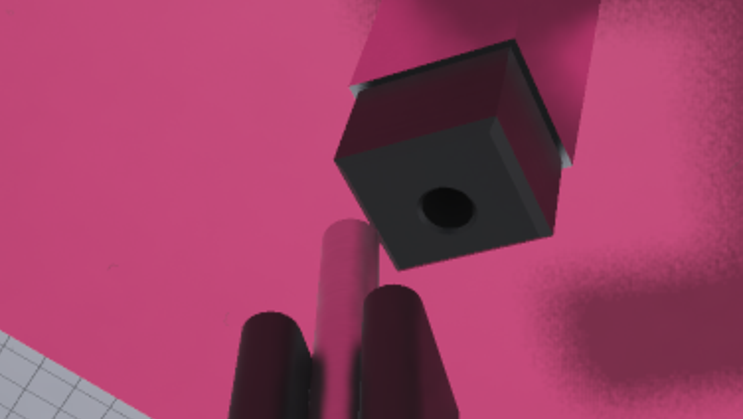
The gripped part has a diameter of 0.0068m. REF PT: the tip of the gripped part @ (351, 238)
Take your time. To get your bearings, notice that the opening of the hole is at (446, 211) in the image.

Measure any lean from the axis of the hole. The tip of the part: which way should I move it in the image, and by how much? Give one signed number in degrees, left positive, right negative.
-9°
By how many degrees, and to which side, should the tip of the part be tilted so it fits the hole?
9° to the right
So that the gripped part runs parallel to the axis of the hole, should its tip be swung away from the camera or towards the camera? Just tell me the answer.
Towards
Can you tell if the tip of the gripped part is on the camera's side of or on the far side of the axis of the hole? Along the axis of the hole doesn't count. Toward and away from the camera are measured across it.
Camera's side
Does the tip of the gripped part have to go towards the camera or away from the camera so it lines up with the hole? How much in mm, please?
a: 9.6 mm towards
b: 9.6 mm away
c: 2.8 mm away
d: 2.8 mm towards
b
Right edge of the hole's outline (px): (472, 218)
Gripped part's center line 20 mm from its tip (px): (345, 350)
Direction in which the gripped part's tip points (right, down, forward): [-0.03, -0.53, 0.85]
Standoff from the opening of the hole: 21.0 mm
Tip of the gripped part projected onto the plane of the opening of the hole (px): (384, 135)
